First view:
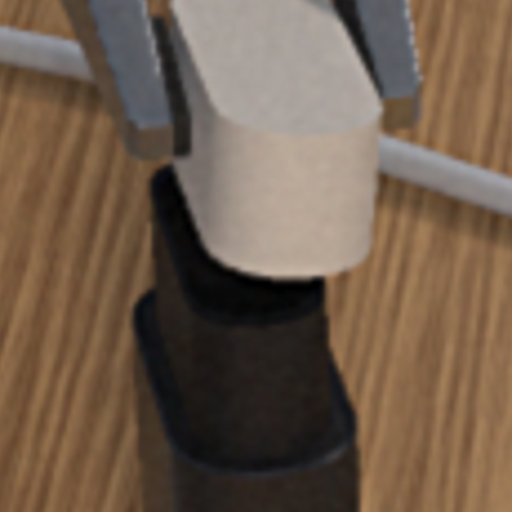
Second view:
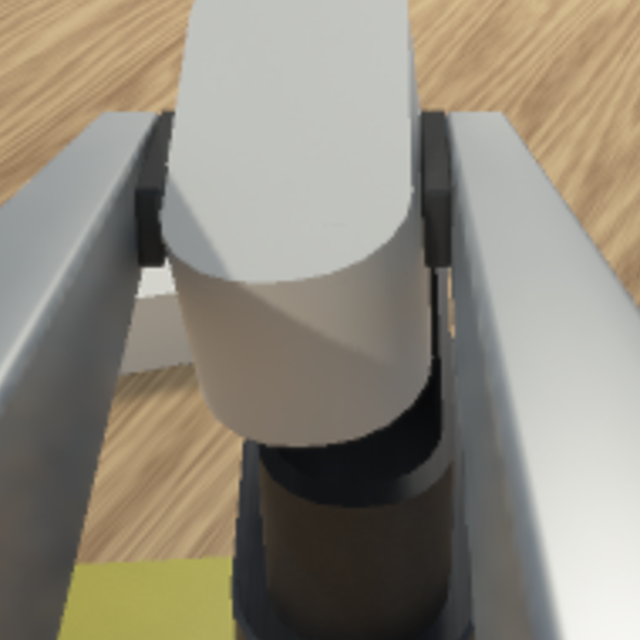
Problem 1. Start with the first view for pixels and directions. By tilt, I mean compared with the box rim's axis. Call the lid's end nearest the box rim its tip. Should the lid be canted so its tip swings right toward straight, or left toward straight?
Right
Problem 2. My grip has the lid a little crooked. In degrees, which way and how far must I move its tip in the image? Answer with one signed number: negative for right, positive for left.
-6°
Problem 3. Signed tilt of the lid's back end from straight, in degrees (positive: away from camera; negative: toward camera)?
+3°
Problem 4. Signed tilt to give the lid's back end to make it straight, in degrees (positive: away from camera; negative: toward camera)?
-3°
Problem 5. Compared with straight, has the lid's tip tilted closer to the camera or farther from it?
Closer to the camera.
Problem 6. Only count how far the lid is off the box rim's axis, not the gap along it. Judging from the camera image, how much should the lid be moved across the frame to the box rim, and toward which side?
4 mm toward the left
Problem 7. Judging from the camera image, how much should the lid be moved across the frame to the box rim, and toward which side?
4 mm toward the left
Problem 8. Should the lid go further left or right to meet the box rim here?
left
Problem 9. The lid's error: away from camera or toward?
Toward the camera.
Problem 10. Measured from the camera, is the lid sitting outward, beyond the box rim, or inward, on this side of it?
Inward
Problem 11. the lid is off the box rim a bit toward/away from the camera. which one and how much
toward, 2 mm
